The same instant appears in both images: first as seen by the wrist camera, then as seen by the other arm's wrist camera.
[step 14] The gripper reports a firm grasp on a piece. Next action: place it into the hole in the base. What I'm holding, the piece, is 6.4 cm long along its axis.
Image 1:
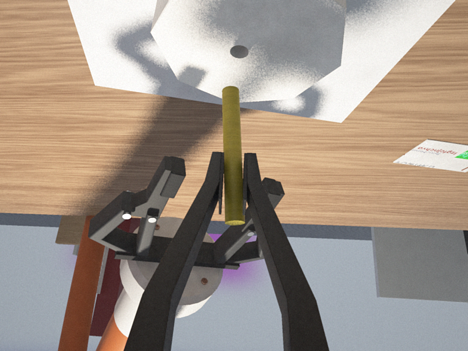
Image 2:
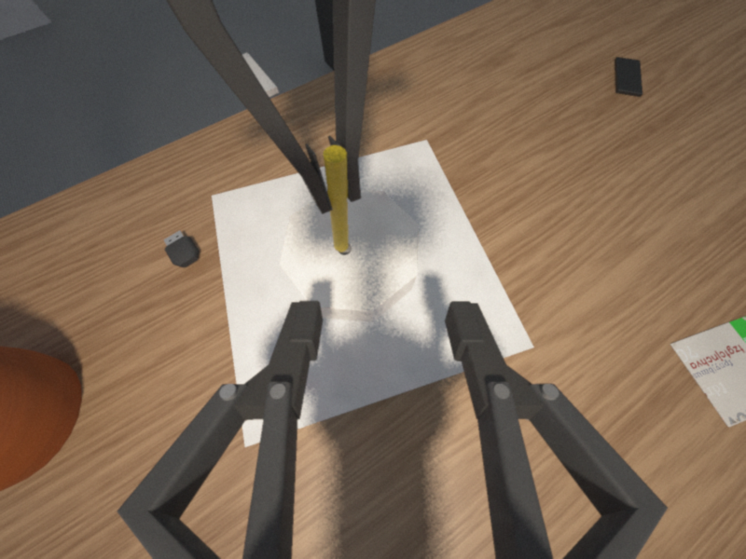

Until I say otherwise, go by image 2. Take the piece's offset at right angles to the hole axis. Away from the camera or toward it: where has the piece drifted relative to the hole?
Toward it
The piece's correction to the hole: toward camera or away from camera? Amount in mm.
Away from camera, 7 mm.
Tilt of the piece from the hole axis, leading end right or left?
left
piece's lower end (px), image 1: [230, 90]
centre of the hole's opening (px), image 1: [239, 51]
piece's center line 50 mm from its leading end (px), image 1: [233, 189]
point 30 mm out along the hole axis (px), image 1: [235, 105]
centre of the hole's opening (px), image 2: [344, 248]
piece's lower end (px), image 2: [341, 245]
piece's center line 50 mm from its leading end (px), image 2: [336, 182]
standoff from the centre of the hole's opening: 18 mm
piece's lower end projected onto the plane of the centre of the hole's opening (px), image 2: [344, 259]
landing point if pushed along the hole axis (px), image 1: [232, 60]
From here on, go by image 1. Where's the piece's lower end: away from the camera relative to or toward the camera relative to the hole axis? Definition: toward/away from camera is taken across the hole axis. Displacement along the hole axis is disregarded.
away
